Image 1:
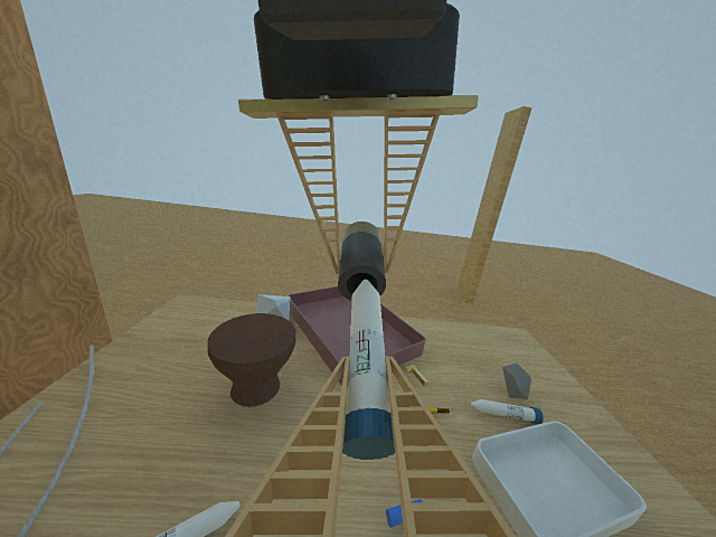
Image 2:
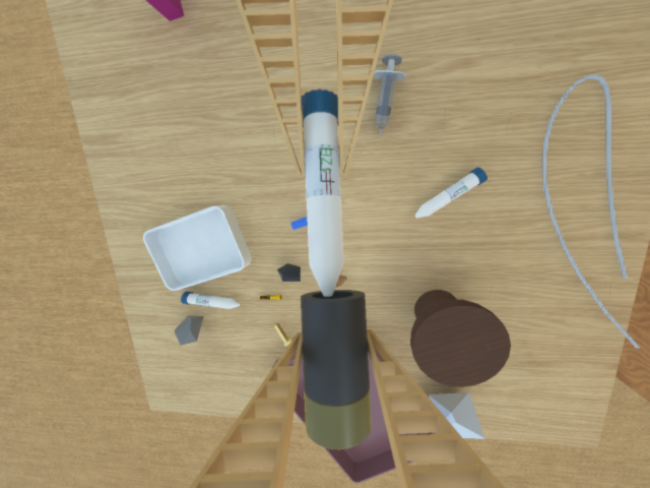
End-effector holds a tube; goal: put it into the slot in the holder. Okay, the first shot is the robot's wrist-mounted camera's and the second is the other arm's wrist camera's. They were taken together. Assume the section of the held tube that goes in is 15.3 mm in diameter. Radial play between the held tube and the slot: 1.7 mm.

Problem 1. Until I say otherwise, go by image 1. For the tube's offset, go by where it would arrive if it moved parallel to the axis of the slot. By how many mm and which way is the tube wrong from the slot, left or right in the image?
2 mm right
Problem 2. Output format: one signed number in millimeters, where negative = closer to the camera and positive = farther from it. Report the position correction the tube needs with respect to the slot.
3
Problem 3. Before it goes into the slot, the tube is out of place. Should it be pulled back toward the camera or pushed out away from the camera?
Pushed out
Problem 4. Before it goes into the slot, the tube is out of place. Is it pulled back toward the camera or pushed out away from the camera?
Pulled back
